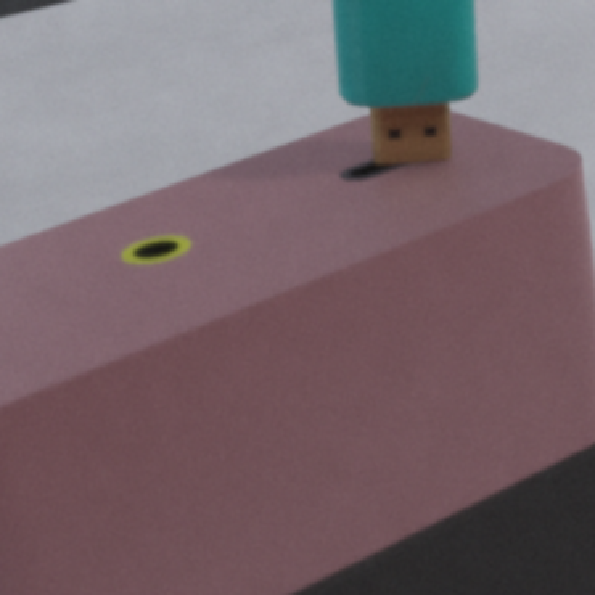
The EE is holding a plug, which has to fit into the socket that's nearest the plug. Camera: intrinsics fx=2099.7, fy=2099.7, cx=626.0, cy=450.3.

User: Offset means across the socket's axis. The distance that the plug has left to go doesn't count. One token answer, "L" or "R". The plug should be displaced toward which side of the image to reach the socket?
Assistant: L
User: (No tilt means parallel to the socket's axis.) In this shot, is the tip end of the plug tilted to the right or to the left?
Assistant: It's tilted to the left.
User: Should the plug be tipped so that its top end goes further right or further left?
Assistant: left
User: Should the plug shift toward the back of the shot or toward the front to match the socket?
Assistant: Toward the back
